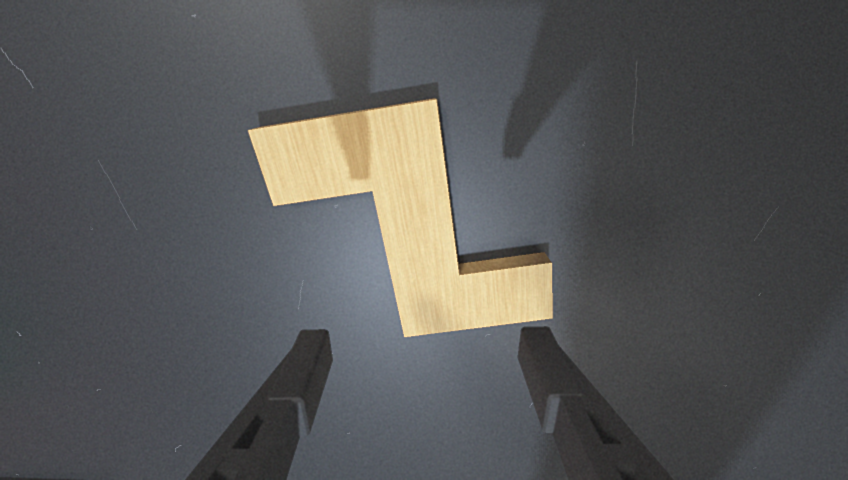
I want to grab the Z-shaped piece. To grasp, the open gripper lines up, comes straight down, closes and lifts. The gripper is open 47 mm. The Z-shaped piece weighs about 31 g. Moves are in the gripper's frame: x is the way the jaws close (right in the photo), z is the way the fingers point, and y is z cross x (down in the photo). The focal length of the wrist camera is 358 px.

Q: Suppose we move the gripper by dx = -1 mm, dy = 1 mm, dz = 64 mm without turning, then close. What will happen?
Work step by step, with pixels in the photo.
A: Open fingertips: [363, 243] and [477, 241]
Their height above the table: 7 mm
Way in: clear.
The fingers overlap it by 3 mm from their tips.
Width at the pads: 29 mm
Once gripped, the pads press on it about 10° from head-on.
Weight: about 31 g
Center of mass: [418, 230], 4 mm horizontally from the middle of where it's gripped
The pads can hold that.
Answer: It's held firmly, and lifts cleanly.

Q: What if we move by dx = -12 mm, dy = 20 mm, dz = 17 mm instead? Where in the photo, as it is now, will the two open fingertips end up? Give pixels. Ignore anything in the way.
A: [312, 359] and [460, 357]

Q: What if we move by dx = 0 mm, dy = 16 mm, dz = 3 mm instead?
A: [340, 384] and [510, 381]
